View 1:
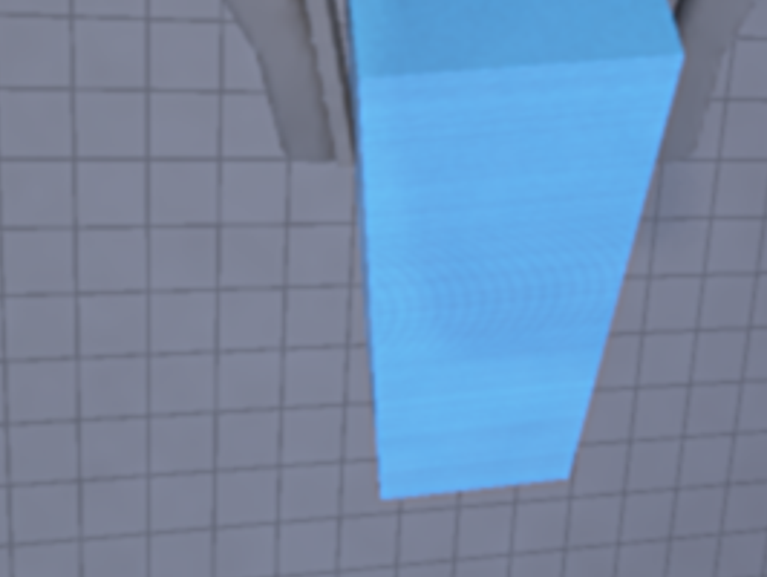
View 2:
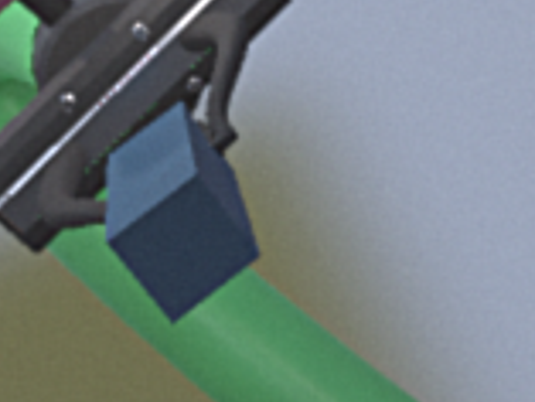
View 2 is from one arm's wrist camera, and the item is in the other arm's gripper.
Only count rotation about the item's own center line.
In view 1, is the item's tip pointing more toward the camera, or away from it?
Away
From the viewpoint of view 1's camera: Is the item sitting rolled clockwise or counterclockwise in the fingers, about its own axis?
Counterclockwise
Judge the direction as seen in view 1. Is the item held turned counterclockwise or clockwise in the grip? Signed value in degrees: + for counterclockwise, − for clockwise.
8
